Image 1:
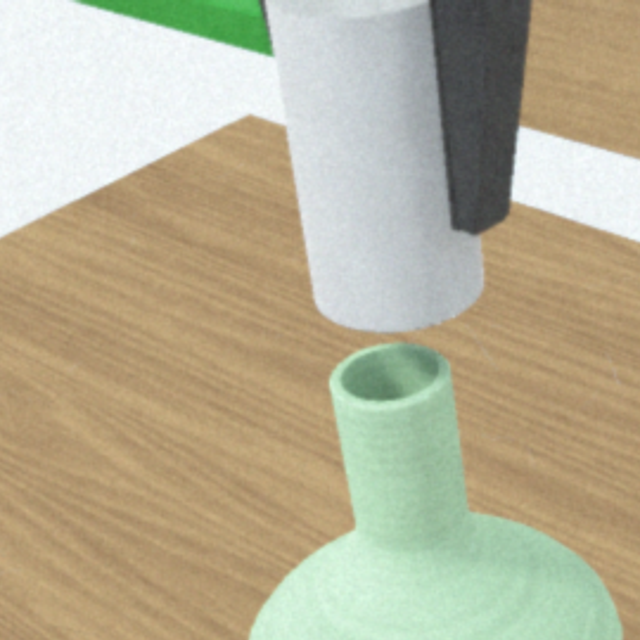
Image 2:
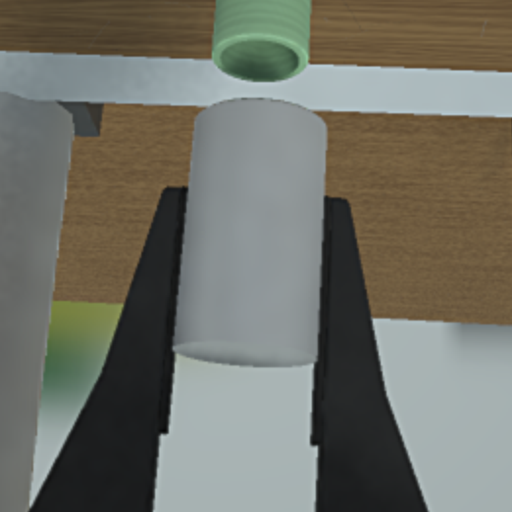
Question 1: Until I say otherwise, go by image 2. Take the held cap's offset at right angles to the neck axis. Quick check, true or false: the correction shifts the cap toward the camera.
True
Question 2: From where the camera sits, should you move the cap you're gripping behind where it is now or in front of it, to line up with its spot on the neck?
In front
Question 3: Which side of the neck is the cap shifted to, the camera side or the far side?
The far side, 3 mm.
